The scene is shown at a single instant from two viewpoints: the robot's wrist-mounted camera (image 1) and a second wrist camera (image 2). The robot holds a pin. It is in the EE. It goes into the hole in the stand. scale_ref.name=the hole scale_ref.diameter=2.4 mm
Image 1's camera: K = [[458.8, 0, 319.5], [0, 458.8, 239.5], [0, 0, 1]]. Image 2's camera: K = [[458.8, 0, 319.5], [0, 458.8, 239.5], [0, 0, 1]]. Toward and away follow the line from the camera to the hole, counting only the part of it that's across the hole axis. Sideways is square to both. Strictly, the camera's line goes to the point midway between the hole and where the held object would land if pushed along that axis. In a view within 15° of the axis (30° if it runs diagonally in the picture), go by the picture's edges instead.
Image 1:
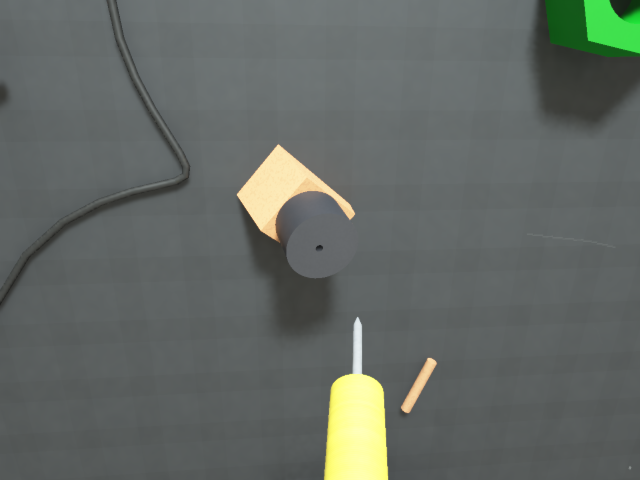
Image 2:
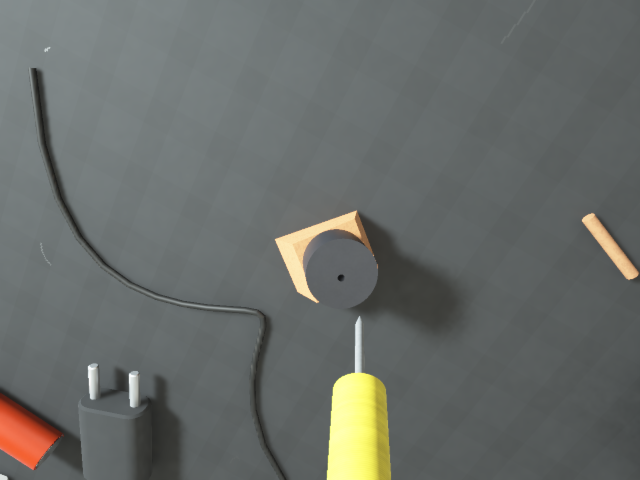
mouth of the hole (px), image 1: (319, 248)
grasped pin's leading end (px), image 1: (357, 317)
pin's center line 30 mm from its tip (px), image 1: (356, 418)
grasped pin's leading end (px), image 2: (359, 316)
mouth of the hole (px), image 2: (341, 277)
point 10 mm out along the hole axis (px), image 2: (345, 287)
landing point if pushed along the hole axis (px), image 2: (340, 277)
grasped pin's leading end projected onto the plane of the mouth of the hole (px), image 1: (319, 248)

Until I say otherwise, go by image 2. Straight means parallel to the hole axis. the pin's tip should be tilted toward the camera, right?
no

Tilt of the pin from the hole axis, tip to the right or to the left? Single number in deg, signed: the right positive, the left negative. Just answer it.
17

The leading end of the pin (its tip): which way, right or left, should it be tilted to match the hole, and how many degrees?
Left, 17°
